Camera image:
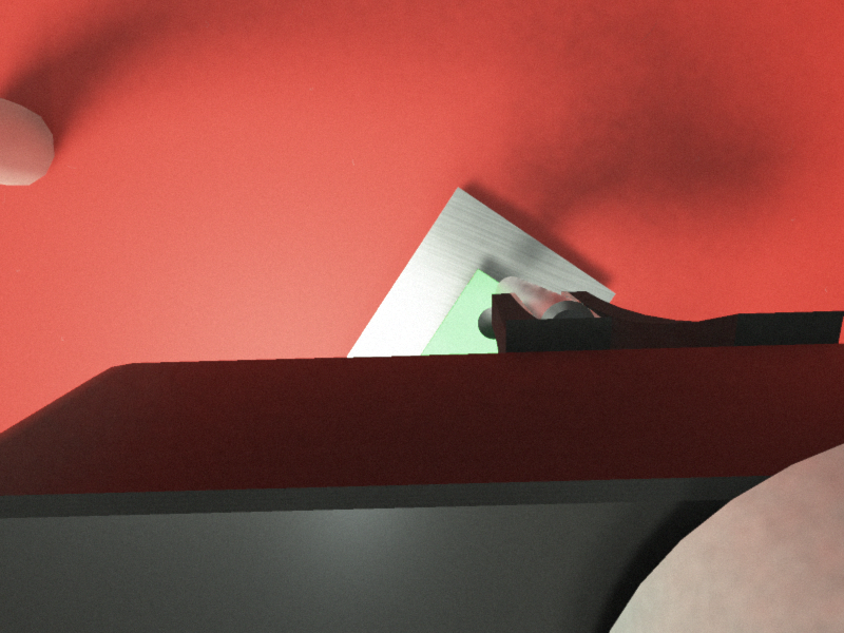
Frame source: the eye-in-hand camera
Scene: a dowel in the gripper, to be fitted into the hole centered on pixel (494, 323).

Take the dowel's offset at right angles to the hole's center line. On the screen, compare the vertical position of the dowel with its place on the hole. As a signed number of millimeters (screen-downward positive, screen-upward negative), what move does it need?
+16 mm
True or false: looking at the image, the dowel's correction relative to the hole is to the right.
False
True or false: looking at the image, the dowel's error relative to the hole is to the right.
True
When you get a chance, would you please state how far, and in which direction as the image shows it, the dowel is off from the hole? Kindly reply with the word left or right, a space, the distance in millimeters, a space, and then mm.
right 3 mm
